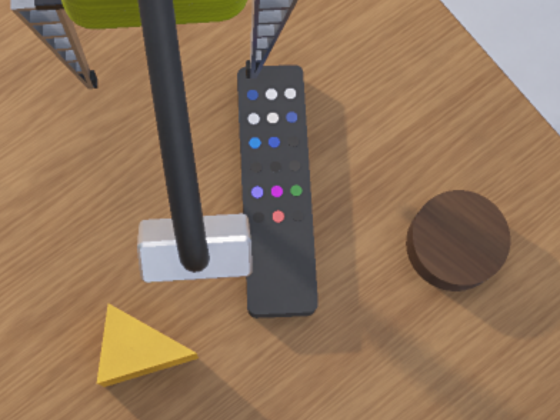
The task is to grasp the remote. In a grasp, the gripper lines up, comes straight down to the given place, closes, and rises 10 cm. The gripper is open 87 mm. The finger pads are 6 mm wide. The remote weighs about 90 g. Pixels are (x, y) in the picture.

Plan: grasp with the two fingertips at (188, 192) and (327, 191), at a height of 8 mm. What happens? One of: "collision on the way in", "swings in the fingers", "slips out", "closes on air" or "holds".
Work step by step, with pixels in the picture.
Way in: clear.
The fingers overlap it by 9 mm from their tips.
Width at the pads: 41 mm
Once gripped, the pads press on it head-on.
Weight: about 90 g
Center of mass: (275, 189), 2 mm horizontally from the middle of where it's gripped
The pads can hold that.
Answer: holds
